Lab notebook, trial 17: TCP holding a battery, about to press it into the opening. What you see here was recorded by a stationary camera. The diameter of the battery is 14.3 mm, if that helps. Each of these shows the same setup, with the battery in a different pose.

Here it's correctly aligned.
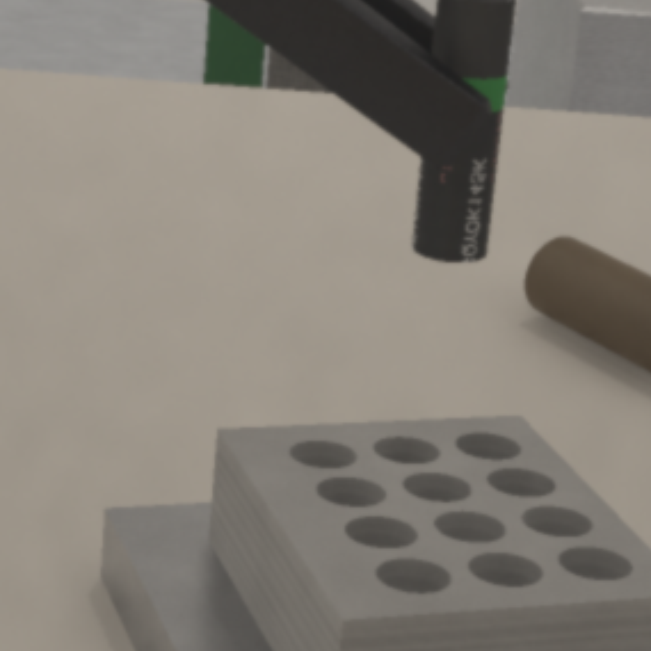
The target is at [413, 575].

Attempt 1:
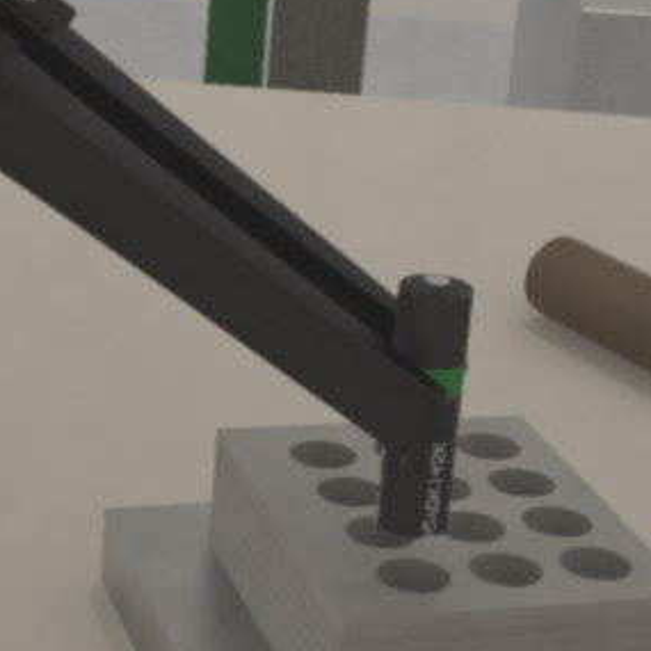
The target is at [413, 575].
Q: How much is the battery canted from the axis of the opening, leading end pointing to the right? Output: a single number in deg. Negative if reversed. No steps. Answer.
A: 0

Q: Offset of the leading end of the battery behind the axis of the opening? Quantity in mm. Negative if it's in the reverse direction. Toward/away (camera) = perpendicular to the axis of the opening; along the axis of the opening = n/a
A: 0.3

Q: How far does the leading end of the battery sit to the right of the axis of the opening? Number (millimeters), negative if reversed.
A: -1.6

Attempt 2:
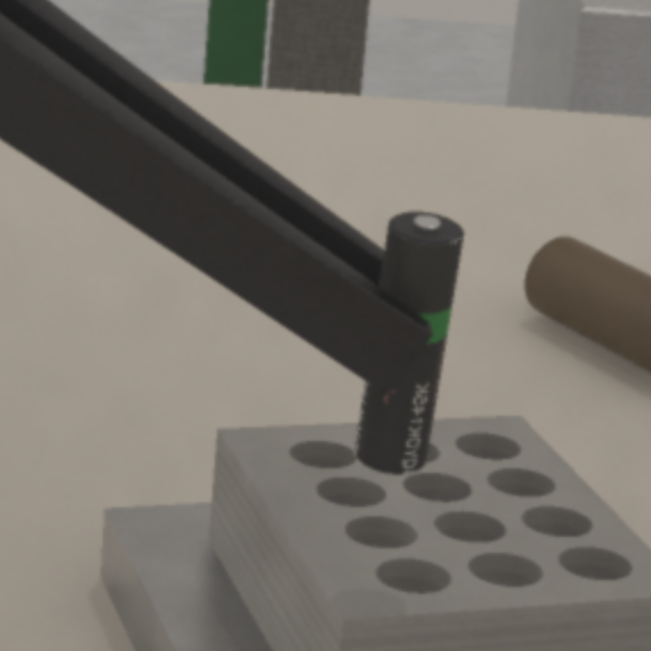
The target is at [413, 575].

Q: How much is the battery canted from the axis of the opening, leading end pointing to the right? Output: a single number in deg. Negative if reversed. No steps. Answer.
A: -3

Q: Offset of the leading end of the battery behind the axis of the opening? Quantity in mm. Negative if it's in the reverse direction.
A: 0.8

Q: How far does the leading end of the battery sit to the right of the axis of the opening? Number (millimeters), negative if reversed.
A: -7.0

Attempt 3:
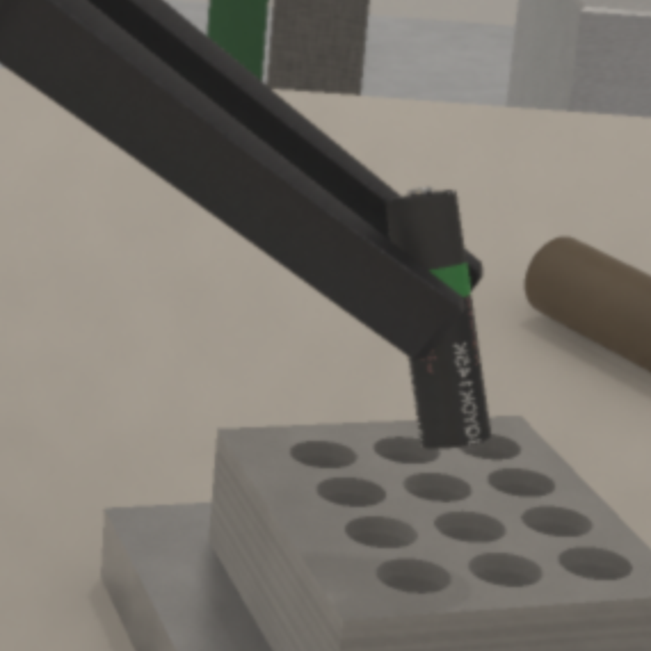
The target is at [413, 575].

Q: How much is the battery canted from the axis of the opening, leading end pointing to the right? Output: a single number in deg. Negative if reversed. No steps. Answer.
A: 15

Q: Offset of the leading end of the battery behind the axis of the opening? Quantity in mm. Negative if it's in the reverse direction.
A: 11.4

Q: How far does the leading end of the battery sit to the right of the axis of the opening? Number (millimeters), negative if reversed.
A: 5.5

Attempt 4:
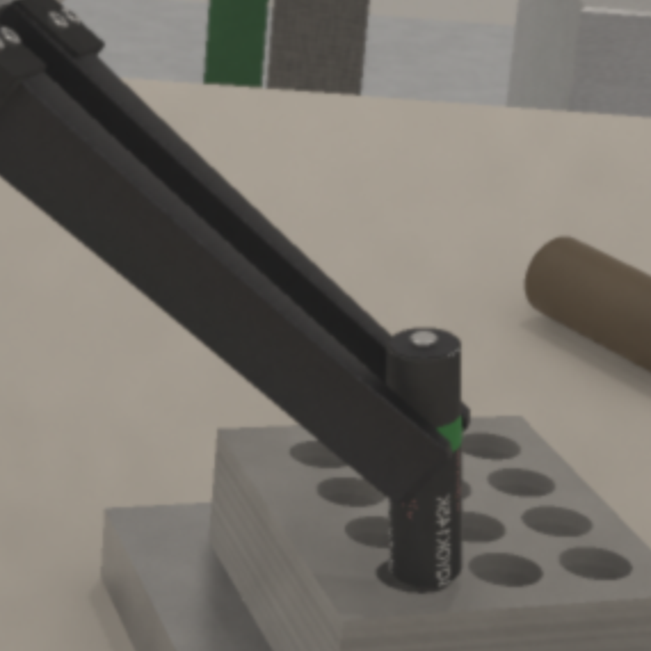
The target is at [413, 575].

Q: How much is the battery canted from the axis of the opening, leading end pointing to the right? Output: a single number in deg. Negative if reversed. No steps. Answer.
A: 6

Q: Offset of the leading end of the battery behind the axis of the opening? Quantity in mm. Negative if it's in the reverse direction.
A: -0.7

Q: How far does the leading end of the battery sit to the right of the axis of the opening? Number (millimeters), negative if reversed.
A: 2.3

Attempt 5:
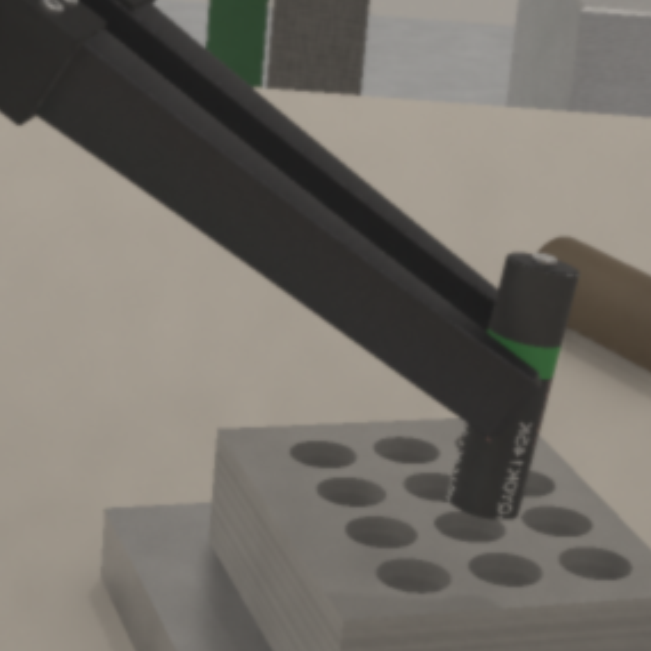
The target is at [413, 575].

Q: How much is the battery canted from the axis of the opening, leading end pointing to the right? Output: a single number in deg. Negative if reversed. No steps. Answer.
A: -7

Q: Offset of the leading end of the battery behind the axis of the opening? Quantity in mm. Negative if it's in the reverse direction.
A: -2.3

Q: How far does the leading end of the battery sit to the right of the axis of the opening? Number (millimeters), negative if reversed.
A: 11.9

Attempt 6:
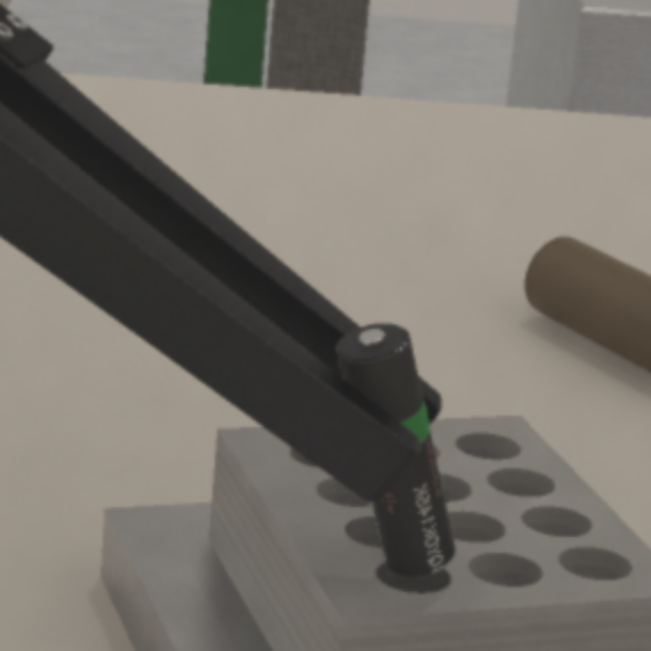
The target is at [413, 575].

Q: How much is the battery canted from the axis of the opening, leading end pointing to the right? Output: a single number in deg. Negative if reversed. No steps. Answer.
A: 16

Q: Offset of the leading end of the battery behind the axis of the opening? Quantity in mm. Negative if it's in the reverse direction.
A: 1.7

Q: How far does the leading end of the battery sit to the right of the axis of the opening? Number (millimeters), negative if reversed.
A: 1.0

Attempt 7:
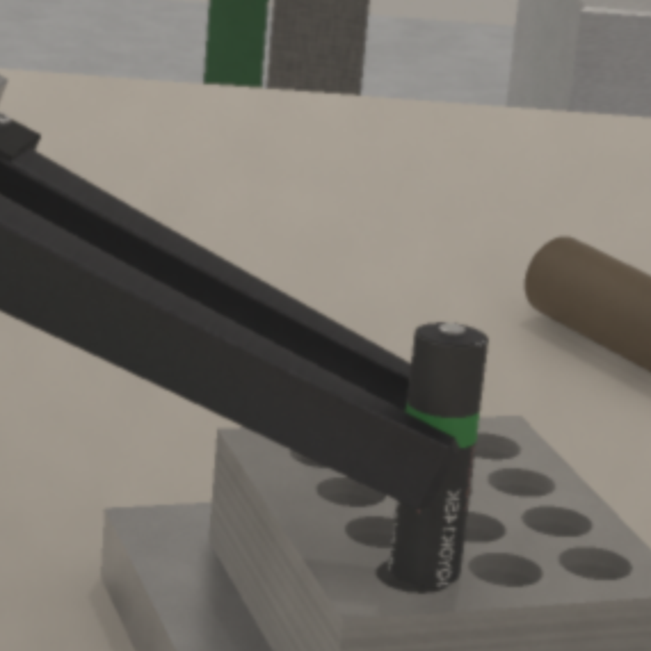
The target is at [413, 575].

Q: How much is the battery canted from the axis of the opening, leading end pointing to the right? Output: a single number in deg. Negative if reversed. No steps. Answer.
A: 0

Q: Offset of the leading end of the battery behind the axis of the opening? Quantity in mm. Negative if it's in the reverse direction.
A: -0.5

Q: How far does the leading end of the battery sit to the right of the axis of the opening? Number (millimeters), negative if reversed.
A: 2.1
